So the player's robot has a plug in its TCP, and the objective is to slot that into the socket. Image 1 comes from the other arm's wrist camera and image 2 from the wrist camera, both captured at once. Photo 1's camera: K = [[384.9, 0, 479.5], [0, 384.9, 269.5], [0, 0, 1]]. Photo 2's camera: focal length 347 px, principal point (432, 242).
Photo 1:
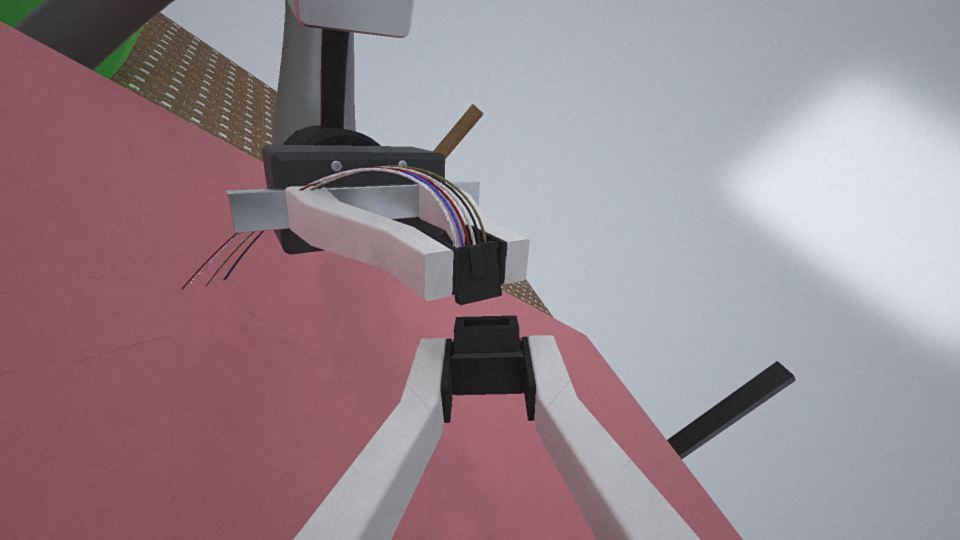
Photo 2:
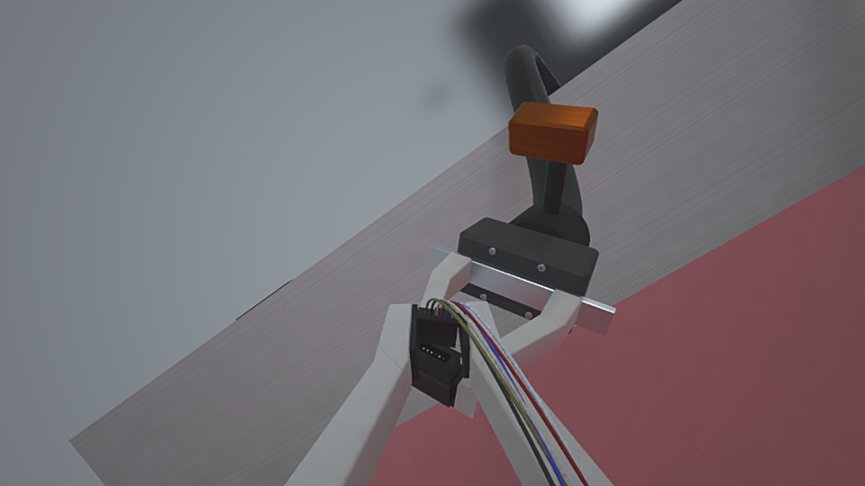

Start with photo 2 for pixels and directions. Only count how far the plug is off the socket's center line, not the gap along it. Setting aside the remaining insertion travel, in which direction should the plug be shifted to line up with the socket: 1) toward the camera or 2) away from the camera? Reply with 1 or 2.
2

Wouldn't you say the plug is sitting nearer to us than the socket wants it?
Yes

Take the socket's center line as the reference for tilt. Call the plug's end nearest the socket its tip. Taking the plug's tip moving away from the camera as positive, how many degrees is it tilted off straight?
8.6°

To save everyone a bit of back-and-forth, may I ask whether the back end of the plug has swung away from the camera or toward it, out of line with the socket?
Toward

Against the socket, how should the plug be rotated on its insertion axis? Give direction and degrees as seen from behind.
Clockwise 22.7°

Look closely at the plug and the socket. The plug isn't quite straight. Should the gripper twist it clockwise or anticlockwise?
clockwise

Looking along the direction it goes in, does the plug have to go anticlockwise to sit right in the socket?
No

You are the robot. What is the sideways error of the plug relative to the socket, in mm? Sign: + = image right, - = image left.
+1.9 mm

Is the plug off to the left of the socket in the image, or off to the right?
It's off to the right.

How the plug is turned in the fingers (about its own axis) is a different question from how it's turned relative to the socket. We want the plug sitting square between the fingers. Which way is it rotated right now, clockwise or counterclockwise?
Right now it's rotated clockwise, by 10.7°.

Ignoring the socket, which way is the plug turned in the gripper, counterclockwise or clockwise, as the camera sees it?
It's turned clockwise in the gripper.

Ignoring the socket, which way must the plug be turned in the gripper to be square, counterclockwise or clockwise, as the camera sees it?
It must be turned counterclockwise in the gripper.
